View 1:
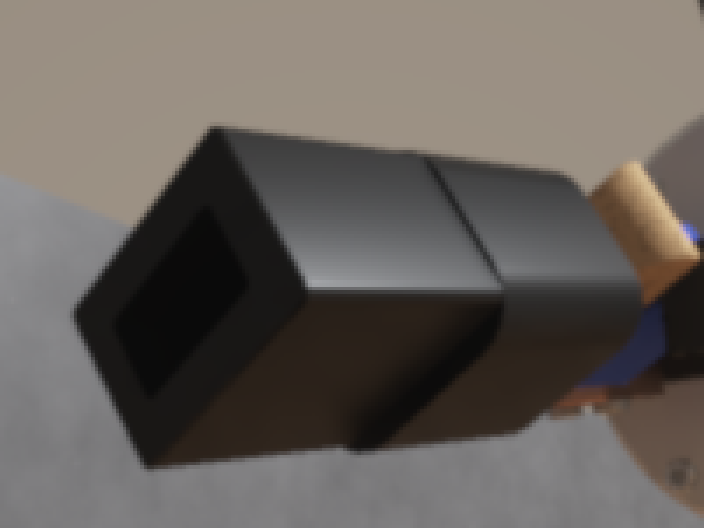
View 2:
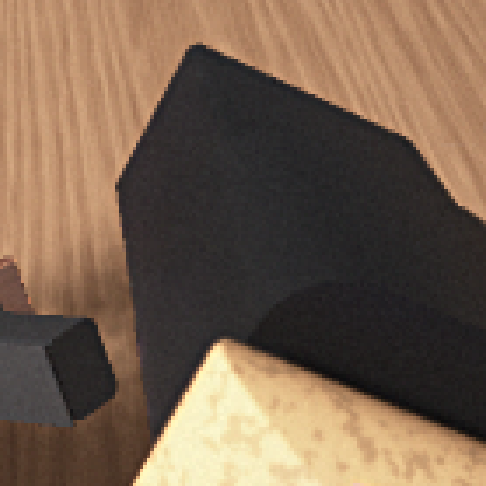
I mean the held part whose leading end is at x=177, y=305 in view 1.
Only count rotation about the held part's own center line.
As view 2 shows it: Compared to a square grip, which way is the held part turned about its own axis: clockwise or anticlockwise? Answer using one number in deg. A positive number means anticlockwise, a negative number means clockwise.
-27.9
